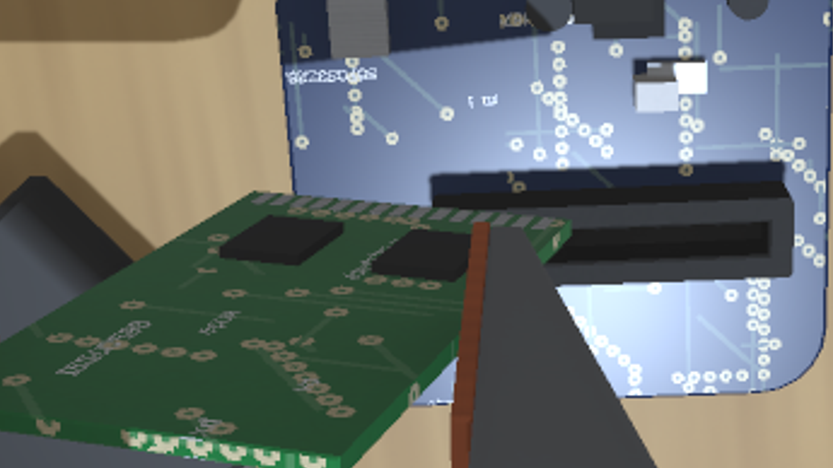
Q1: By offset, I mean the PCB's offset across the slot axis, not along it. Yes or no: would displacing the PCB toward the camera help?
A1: No
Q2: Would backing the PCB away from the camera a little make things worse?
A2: No
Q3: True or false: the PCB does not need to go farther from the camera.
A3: False
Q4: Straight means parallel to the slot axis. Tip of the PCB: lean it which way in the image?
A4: Left
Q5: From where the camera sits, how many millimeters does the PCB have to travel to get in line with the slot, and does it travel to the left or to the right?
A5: 20.7 mm, to the right
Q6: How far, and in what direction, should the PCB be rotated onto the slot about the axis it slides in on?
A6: 2 degrees counterclockwise
